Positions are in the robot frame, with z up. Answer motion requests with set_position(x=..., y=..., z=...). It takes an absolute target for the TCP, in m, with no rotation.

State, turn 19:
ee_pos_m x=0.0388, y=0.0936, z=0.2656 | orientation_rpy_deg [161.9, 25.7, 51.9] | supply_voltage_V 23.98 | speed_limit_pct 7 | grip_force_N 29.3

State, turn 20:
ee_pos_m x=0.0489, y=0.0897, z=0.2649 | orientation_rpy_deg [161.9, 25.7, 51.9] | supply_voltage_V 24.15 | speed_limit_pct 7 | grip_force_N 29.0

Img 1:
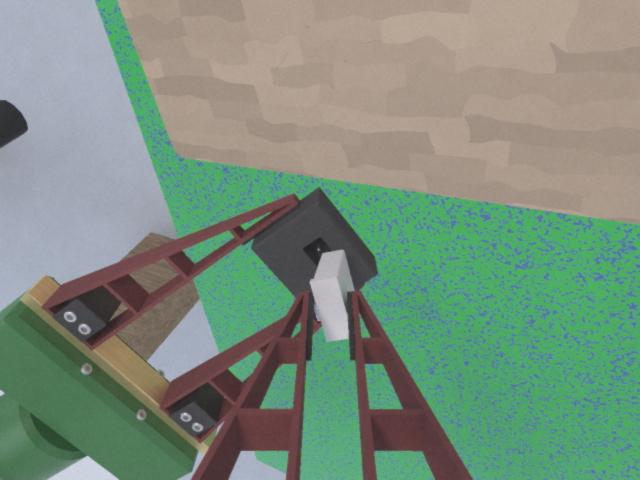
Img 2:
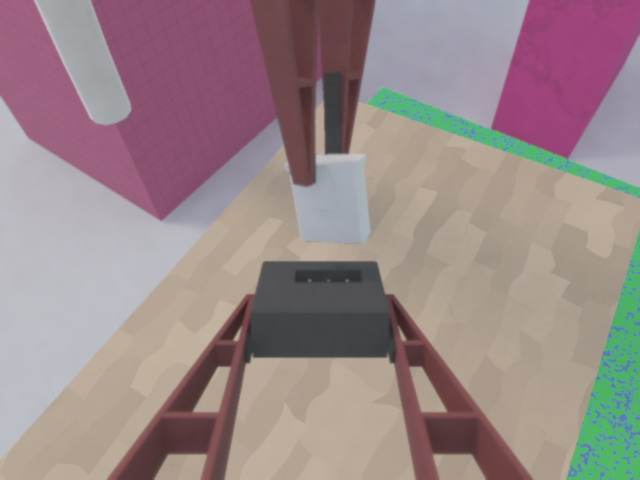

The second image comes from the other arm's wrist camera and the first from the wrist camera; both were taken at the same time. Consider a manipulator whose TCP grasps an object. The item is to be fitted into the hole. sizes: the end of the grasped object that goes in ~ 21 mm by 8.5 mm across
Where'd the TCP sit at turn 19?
x=0.0388, y=0.0936, z=0.2656
